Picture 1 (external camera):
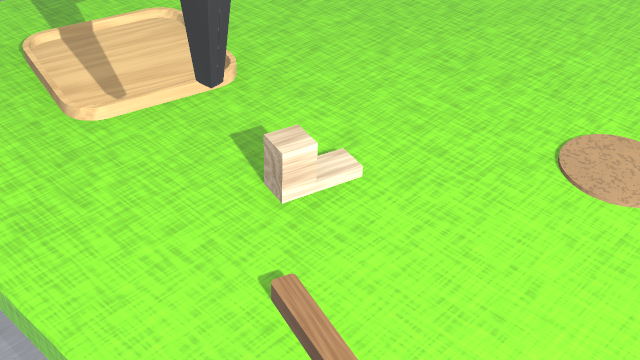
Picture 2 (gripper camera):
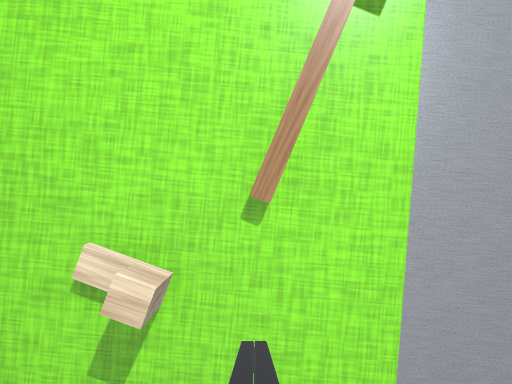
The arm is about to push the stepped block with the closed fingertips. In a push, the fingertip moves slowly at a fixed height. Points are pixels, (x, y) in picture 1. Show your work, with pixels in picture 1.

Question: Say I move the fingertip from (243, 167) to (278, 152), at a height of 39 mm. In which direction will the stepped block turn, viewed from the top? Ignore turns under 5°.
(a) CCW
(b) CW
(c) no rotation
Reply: Center of mass: (300, 165)
Looking along the push, its line passes 1 mm left of the center of mass.
That leaves almost no lever to turn it.
Answer: c
